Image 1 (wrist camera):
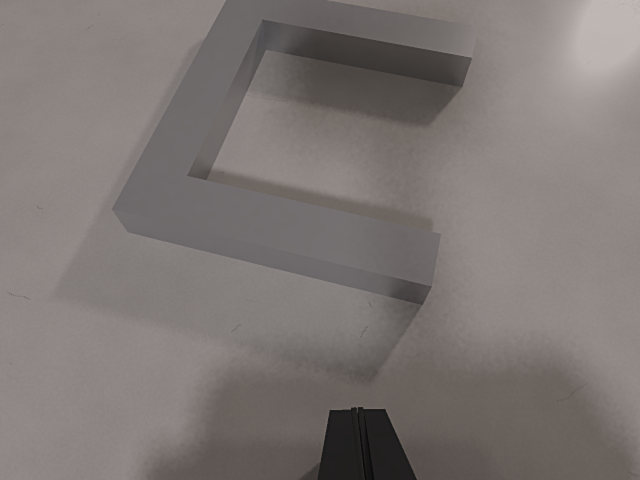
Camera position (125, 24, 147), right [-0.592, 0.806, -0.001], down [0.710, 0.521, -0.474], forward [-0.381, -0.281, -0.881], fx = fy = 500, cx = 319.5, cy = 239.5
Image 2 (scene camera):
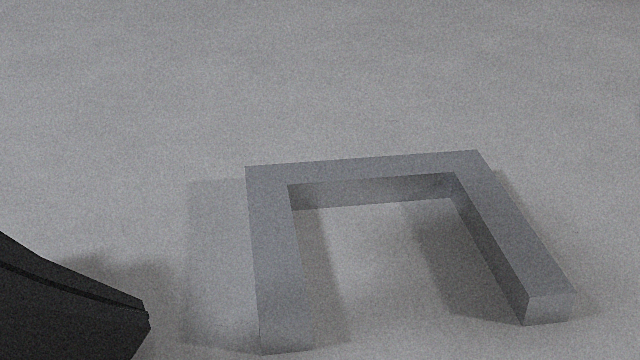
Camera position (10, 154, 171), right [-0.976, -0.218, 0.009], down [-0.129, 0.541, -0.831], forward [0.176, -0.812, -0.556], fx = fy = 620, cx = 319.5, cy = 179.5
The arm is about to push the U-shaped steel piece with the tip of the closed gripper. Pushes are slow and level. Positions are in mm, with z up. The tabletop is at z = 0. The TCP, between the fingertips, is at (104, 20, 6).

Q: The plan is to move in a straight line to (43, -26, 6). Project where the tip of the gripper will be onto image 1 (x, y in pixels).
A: (342, 189)

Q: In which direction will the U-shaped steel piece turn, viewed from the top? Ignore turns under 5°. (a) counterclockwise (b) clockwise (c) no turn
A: a
